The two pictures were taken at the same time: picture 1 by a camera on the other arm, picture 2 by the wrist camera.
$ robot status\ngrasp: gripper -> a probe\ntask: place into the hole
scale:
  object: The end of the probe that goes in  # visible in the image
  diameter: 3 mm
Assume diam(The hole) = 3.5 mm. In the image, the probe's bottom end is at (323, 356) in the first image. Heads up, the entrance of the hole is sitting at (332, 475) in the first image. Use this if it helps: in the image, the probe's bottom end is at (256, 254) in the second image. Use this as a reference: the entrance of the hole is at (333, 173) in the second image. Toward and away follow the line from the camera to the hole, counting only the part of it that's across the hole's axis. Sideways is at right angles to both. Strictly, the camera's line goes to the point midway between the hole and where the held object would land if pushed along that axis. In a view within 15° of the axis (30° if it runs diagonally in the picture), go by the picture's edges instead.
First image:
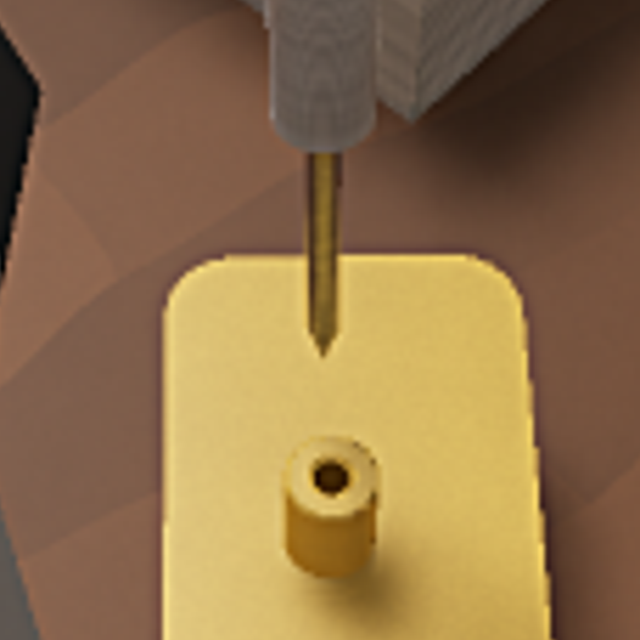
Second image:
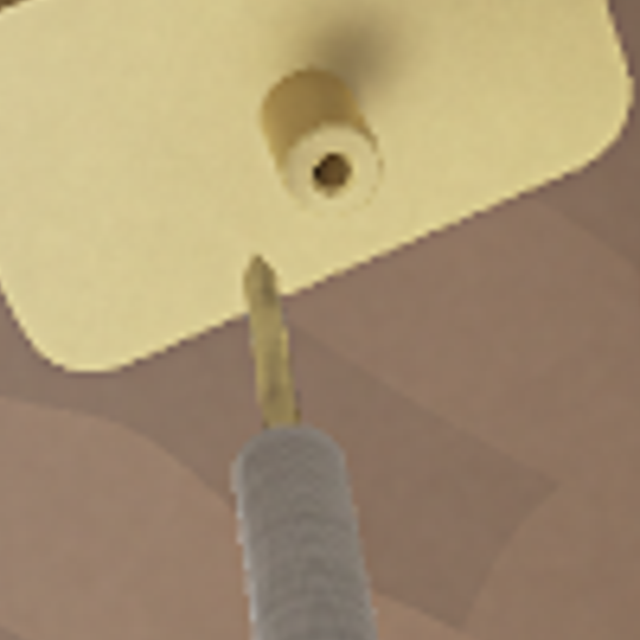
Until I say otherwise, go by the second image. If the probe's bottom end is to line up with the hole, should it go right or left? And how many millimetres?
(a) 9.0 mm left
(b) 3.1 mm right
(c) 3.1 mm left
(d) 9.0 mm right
d
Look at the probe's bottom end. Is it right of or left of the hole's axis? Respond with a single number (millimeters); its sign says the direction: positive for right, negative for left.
-9.0
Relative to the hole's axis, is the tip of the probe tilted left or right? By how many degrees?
right, 5.7°
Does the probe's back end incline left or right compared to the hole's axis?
left
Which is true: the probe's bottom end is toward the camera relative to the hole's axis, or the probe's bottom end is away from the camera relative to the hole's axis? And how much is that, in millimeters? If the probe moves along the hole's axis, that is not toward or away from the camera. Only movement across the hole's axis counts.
away, 0.8 mm
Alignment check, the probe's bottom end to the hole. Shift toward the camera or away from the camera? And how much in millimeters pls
toward, 0.8 mm
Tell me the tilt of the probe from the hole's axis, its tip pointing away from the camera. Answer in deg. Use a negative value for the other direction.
-1.1
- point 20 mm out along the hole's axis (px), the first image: (337, 368)
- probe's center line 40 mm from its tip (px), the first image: (323, 59)
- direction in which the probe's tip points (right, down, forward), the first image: [0.04, 0.60, 0.80]
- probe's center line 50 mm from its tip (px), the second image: (309, 601)
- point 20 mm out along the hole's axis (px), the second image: (379, 275)
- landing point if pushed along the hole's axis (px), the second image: (243, 220)
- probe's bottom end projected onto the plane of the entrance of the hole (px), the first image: (322, 392)
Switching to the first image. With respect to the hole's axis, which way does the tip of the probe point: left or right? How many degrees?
right, 1.4°
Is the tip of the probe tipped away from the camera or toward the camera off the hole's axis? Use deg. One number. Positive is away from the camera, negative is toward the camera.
-5.7
